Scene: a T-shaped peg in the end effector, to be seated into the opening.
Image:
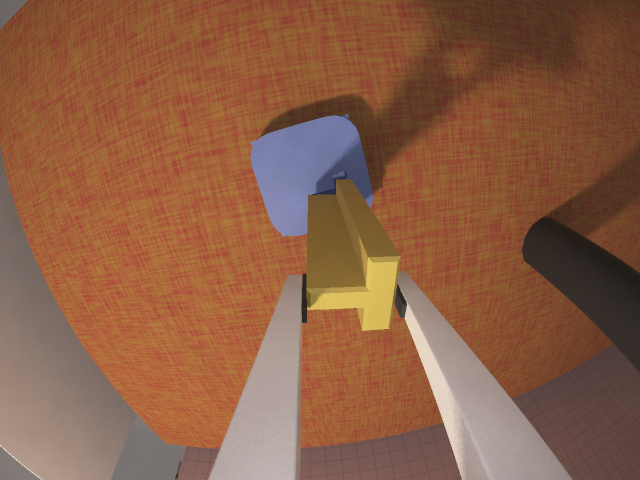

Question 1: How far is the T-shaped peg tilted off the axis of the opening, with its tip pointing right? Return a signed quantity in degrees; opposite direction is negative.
0

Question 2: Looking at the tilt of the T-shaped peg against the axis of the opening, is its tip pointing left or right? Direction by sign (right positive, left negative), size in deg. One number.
0

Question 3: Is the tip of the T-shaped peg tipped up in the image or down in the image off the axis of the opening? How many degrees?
1° up

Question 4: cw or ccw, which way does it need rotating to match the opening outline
ccw

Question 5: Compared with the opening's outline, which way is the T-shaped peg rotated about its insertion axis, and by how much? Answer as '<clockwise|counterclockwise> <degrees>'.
clockwise 14
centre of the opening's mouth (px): (331, 195)
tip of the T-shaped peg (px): (329, 199)
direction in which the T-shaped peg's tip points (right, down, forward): [-0.03, -0.42, 0.91]
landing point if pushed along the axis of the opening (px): (328, 196)
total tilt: 1°
